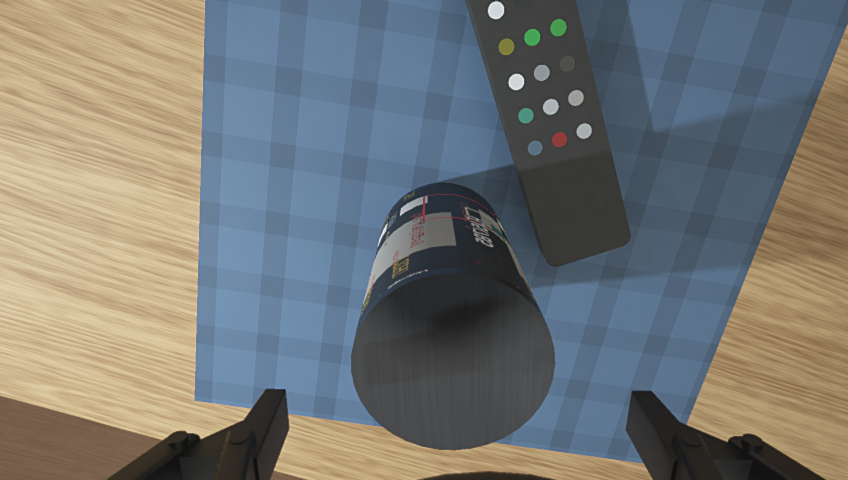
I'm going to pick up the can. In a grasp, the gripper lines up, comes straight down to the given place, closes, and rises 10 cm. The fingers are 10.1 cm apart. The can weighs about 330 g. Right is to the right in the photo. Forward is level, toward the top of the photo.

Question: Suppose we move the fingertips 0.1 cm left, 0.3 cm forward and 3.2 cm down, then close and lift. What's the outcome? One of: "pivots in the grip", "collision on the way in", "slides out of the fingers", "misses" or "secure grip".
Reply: secure grip

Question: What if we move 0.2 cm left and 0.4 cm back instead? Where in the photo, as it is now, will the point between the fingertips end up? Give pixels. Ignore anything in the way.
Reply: (449, 420)

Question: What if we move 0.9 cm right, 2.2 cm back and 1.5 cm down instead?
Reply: (481, 437)

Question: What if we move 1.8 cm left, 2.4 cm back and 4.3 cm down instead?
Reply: (405, 390)

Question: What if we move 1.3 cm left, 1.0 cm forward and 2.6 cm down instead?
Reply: (414, 334)

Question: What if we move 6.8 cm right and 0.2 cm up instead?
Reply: (691, 414)

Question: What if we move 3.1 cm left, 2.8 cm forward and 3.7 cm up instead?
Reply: (326, 412)

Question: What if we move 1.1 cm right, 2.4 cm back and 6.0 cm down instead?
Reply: (475, 367)

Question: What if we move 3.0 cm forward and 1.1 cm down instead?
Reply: (457, 303)
